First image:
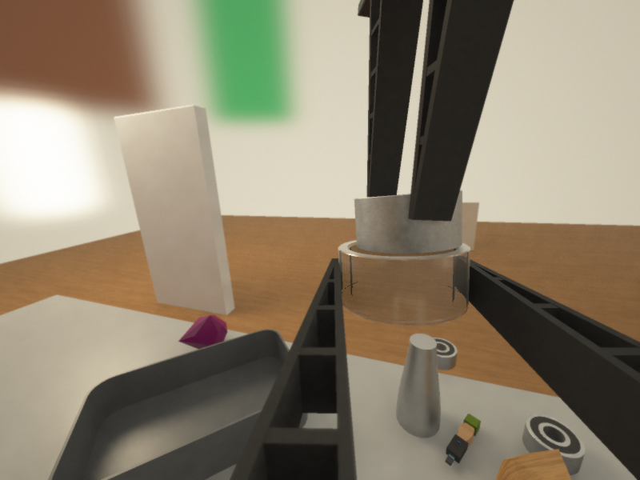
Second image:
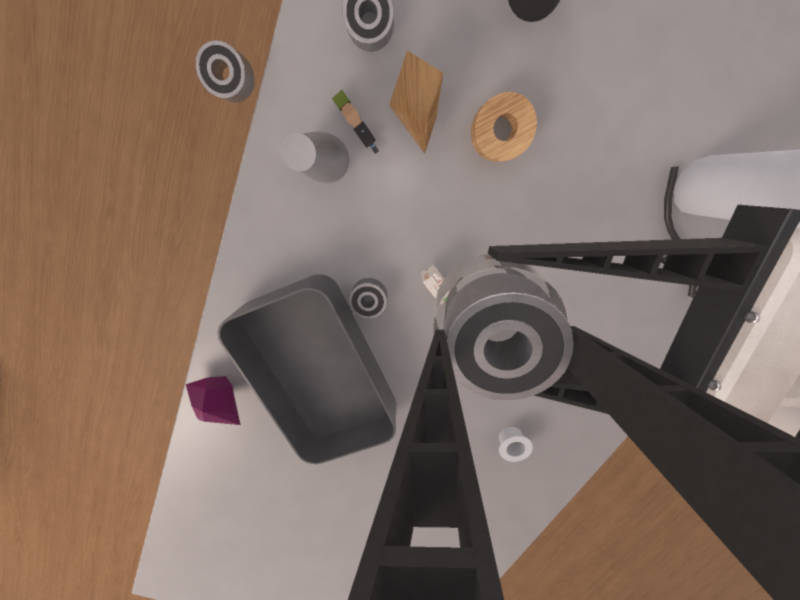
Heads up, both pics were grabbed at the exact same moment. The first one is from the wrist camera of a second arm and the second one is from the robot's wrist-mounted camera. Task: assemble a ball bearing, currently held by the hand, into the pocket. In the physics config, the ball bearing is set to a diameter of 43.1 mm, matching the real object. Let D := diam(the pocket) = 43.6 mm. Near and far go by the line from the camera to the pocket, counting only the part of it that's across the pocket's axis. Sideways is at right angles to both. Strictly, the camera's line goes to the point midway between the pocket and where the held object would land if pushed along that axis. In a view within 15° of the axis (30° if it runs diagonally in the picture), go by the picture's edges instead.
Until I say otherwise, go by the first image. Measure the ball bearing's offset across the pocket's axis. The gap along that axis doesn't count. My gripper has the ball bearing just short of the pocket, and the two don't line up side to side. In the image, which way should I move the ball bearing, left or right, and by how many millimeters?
Left, 3 mm
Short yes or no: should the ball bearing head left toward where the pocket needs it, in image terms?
Yes
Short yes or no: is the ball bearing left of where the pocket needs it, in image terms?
No
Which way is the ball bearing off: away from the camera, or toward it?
away
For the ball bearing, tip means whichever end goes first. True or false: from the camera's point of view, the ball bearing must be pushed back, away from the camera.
False
